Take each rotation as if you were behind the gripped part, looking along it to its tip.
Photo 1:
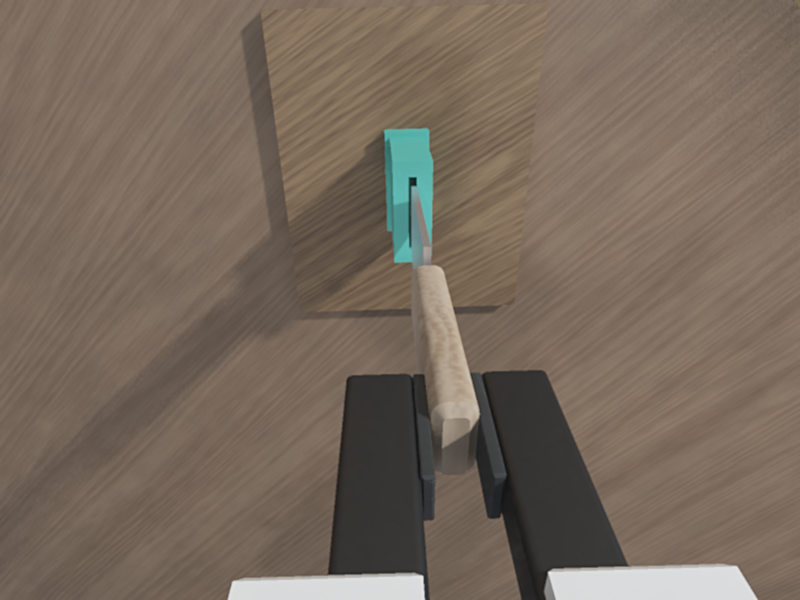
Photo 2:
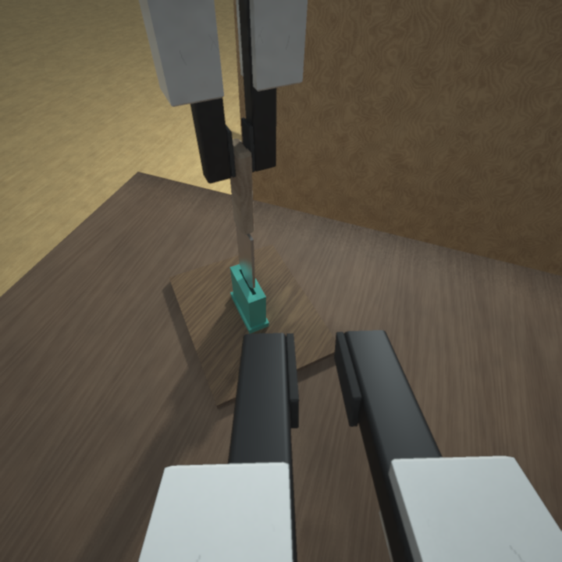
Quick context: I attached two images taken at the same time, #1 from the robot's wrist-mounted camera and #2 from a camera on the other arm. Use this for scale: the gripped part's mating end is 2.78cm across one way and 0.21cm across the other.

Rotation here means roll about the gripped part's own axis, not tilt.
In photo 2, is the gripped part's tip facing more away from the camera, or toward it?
away
